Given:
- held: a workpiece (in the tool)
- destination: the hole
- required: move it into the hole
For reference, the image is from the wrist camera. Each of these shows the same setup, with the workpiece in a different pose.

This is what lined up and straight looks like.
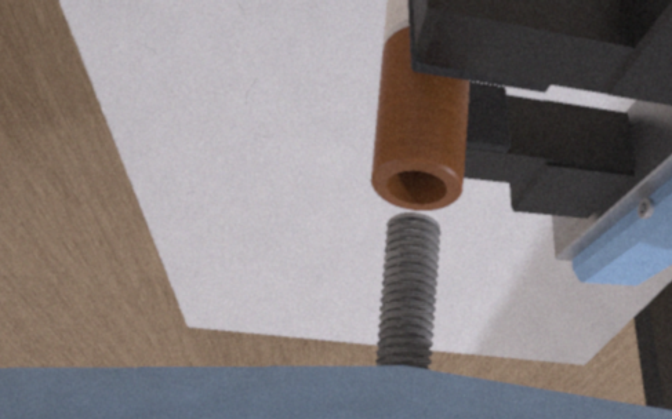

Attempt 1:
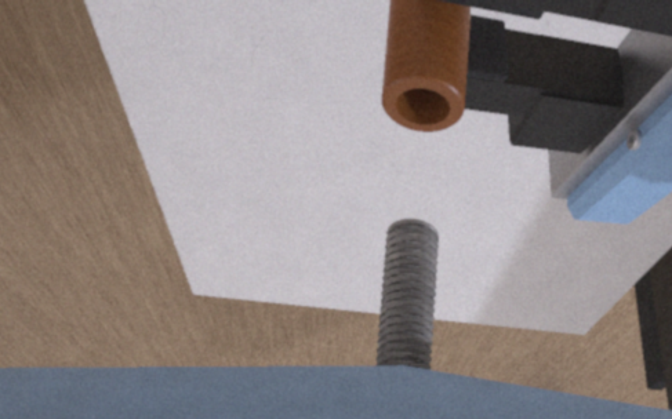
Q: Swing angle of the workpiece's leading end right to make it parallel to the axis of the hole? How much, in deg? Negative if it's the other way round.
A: 0

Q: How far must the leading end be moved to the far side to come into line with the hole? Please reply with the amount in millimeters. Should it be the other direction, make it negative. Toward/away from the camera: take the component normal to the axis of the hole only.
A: 5

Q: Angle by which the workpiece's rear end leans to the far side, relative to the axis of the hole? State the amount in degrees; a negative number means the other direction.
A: -8

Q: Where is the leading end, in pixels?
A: (413, 232)

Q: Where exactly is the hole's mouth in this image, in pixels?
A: (422, 107)

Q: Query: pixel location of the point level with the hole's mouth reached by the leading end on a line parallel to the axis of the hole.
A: (423, 91)

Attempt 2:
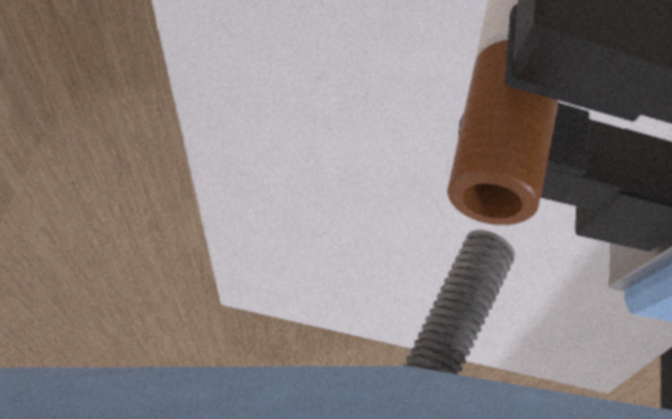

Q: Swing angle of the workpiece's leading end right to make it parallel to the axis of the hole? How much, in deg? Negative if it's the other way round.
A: -14

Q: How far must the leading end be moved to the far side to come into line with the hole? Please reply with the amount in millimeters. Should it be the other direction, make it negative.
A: -2

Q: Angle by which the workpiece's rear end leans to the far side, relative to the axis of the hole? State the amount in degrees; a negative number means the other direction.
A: -1

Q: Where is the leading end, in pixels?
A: (491, 245)

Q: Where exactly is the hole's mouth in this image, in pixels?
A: (492, 201)

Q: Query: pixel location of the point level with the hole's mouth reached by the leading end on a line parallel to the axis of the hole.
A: (498, 209)
